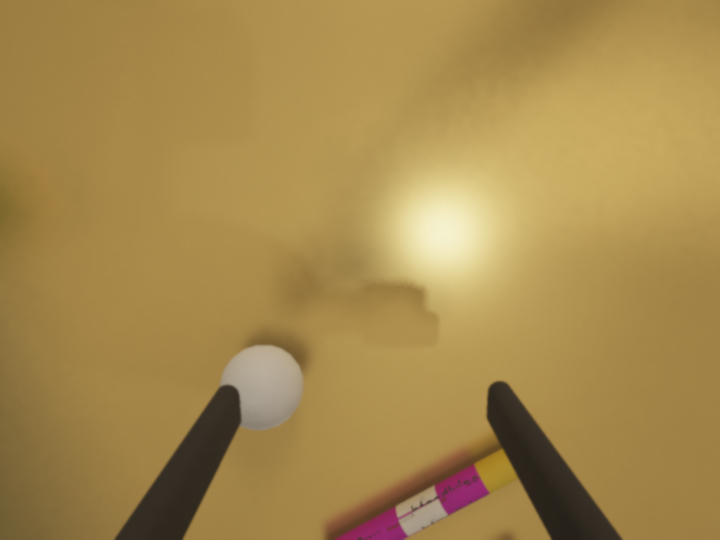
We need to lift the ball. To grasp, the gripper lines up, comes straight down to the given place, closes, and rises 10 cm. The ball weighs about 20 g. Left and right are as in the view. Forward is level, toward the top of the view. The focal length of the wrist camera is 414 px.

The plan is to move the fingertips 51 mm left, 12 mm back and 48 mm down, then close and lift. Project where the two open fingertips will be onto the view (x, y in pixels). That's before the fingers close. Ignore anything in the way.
(168, 375) and (351, 373)

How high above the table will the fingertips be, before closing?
17 mm

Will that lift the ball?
Yes
